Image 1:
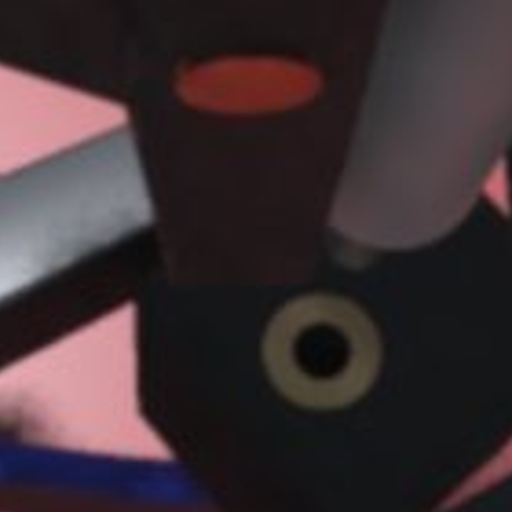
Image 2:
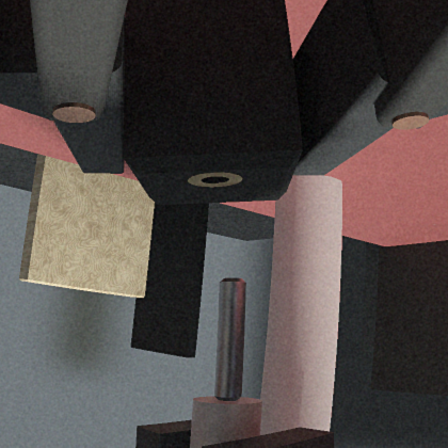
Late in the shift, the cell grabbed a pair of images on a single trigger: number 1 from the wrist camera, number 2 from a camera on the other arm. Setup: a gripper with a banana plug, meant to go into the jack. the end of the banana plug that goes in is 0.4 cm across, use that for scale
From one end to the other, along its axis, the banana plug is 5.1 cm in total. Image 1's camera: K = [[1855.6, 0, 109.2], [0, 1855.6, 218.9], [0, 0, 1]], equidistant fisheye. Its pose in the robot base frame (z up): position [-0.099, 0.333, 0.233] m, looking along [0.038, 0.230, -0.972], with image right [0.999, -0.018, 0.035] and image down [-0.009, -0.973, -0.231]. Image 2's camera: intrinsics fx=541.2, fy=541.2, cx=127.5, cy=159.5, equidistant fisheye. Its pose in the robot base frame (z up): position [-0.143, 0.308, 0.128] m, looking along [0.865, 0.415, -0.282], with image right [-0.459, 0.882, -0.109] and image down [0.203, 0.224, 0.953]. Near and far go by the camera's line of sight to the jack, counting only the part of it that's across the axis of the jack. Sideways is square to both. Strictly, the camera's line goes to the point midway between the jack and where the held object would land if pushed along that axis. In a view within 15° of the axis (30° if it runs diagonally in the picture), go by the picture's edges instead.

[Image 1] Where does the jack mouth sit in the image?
(321, 351)
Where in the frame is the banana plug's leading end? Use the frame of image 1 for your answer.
(354, 239)
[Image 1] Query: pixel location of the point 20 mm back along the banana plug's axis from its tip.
(396, 145)
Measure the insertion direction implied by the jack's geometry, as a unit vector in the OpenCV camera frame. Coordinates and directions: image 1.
[0.02, 0.31, 0.95]
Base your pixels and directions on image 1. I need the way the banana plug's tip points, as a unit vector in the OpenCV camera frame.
[0.02, 0.26, 0.97]
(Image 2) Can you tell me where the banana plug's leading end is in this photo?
(232, 278)
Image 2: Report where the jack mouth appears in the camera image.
(215, 179)
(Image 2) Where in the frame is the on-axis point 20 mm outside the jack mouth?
(217, 316)
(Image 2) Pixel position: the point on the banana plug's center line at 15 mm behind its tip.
(228, 379)
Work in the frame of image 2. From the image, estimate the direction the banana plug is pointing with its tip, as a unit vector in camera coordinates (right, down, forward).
[0.06, -0.95, 0.32]
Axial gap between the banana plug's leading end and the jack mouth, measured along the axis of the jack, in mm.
14 mm
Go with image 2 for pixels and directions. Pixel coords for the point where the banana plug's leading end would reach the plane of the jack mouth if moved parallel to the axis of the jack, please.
(230, 184)
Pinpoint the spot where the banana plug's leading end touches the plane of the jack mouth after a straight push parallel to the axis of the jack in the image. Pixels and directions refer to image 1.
(332, 301)
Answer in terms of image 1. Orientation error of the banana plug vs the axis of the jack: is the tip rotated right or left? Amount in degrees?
Left, 1°
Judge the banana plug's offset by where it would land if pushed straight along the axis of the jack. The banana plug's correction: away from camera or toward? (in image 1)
Toward the camera.
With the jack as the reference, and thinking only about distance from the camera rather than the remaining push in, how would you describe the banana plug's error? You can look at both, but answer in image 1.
Further from the camera than the target
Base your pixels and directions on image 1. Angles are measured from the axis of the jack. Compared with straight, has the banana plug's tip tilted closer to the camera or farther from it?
Farther from the camera.
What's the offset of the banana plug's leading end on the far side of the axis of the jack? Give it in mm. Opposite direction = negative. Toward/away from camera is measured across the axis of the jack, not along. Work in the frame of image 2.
3
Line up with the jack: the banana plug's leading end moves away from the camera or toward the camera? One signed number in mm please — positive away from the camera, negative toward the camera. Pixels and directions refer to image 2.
-3
